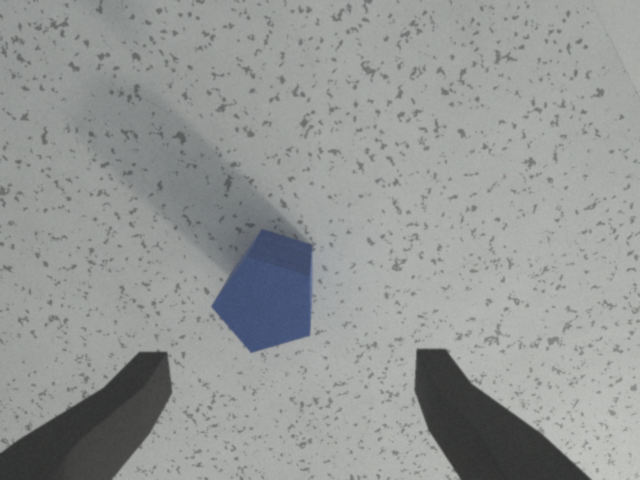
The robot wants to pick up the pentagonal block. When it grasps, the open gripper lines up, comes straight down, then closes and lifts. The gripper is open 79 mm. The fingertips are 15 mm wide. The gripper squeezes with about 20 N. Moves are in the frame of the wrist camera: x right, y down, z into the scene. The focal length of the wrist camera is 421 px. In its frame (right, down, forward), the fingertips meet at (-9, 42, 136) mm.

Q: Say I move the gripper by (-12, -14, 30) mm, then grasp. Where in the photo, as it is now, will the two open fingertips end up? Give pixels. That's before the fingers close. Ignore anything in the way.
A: (166, 313) and (367, 311)

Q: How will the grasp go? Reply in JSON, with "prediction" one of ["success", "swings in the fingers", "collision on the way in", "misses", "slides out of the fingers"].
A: {"prediction": "success"}

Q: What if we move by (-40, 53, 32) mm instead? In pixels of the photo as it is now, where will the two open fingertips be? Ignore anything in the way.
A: (99, 478) and (297, 477)

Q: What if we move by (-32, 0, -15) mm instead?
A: (39, 388) and (313, 385)

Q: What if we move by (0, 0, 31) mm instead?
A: (197, 348) and (397, 345)

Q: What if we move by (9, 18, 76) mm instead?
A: (241, 361) and (398, 359)

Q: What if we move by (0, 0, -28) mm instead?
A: (131, 406) and (439, 403)

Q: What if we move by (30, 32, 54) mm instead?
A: (279, 405) and (455, 403)

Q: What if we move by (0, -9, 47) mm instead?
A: (208, 317) and (390, 315)

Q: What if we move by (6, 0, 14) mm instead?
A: (201, 359) and (423, 357)
